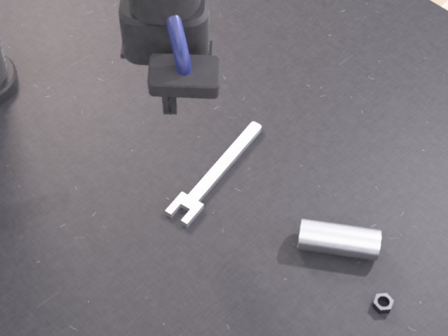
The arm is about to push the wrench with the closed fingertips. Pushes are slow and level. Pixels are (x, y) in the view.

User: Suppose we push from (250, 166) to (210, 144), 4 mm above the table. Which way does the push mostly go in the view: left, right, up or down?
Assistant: left

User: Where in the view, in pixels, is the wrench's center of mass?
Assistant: (214, 174)

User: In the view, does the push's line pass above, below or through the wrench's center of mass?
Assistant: Above it

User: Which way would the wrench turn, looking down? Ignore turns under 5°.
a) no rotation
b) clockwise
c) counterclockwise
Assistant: c
